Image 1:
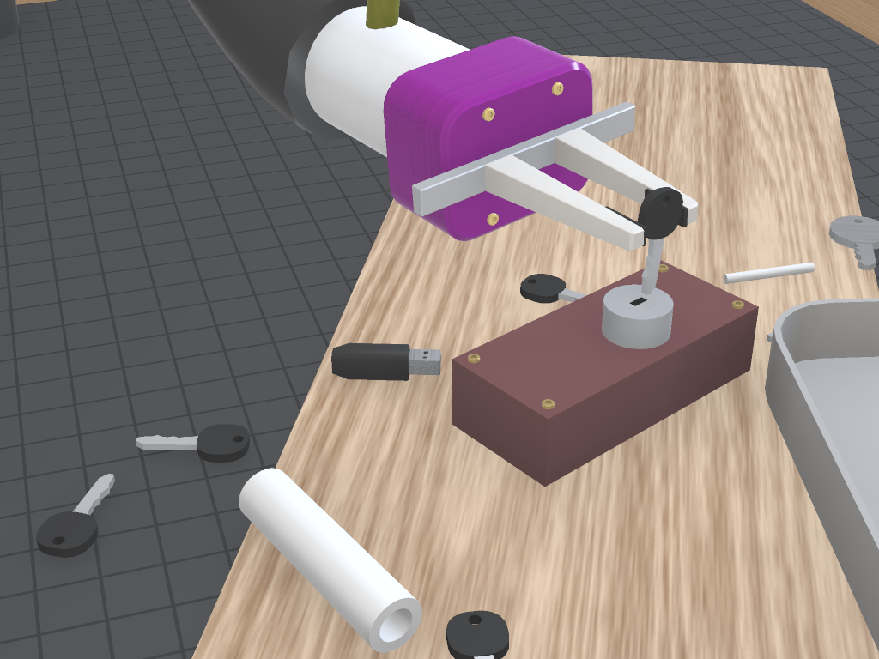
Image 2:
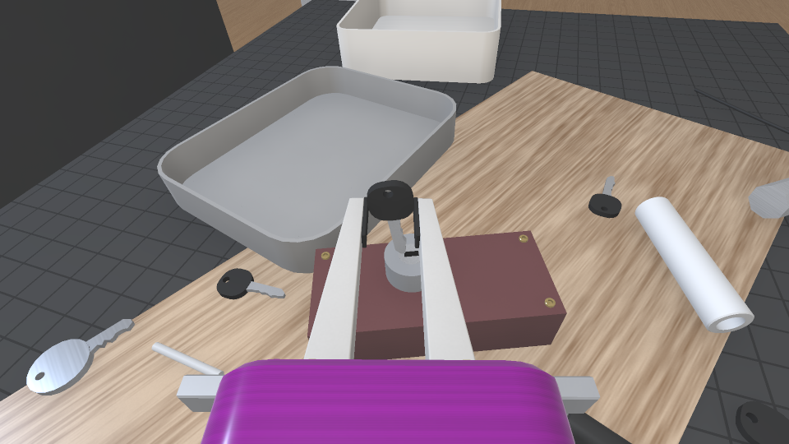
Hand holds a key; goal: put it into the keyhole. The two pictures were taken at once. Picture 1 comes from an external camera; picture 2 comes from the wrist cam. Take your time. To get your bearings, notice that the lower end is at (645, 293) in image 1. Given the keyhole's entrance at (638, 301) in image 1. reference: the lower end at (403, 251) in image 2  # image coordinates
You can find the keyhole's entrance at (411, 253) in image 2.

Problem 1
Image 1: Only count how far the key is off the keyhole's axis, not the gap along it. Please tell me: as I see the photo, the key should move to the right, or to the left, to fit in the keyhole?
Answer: To the left

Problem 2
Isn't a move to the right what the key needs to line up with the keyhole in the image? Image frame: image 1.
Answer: No

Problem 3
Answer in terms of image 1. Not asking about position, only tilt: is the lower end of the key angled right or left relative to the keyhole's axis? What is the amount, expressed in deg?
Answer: left, 5 degrees

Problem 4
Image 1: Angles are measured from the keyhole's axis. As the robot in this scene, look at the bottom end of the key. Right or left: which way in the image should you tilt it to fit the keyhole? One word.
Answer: right

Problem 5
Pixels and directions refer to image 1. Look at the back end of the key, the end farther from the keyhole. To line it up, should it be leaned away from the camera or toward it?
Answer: Toward it

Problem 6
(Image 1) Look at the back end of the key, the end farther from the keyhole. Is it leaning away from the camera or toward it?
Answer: Away

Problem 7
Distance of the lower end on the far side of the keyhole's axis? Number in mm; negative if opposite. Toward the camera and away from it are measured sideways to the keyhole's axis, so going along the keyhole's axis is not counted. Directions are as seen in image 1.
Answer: +3

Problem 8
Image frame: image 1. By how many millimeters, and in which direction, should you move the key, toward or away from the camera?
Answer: 3 mm toward the camera
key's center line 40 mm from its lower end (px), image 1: (664, 190)
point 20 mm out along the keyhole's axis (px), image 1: (642, 252)
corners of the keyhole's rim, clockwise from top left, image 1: (629, 303), (641, 297), (647, 300), (635, 306)
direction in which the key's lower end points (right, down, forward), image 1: [-0.09, 0.89, 0.46]
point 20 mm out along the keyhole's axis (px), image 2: (410, 223)
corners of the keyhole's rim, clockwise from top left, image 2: (403, 251), (418, 250), (419, 255), (404, 257)
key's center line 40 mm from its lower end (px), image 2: (386, 184)
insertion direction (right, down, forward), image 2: [0.05, 0.70, 0.71]
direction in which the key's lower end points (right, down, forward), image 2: [0.17, 0.69, 0.71]
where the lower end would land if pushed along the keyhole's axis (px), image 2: (403, 254)
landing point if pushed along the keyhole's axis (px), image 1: (645, 298)
